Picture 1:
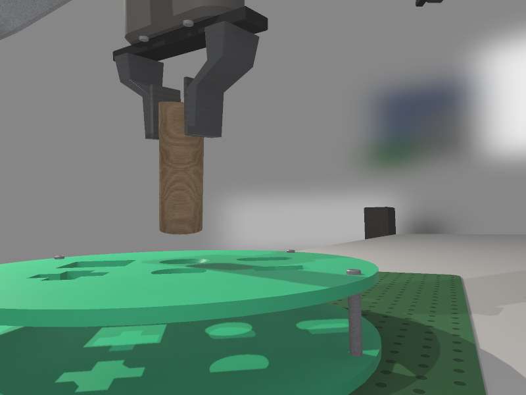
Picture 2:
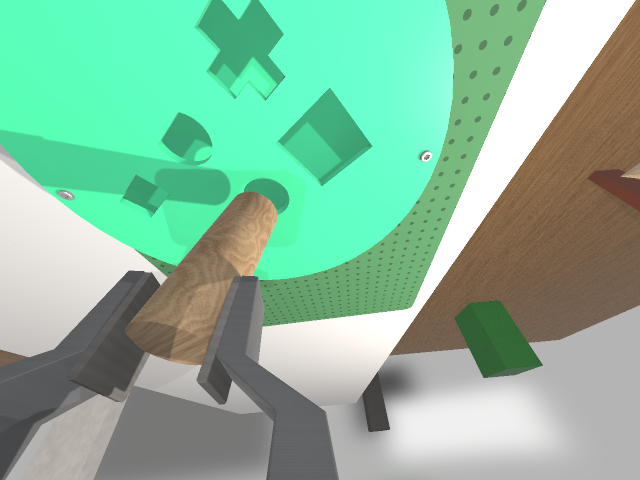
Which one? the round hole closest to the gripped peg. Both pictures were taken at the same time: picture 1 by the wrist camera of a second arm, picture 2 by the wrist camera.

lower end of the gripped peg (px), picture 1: (180, 228)
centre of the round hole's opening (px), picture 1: (184, 261)
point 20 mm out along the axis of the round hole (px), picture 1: (184, 225)
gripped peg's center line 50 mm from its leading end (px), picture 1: (181, 136)
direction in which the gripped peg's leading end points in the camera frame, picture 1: [-0.04, 0.99, 0.16]
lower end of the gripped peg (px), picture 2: (254, 212)
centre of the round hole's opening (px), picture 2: (264, 198)
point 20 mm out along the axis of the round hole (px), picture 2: (261, 222)
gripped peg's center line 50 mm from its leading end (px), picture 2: (204, 293)
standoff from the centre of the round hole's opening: 18.2 mm
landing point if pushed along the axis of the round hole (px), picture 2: (258, 191)
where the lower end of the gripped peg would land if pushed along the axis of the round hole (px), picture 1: (180, 262)
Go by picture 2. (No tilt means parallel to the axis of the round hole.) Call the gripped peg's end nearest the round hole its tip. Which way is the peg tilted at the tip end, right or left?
Right
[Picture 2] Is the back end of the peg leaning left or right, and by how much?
Left, 12°
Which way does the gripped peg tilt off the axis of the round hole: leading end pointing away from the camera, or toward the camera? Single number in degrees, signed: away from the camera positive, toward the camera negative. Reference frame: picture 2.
+6
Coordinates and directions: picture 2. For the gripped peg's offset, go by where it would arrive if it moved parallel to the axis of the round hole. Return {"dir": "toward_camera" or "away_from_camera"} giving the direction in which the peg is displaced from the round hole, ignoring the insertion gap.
{"dir": "toward_camera"}
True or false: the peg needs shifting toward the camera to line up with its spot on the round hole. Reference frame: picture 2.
False
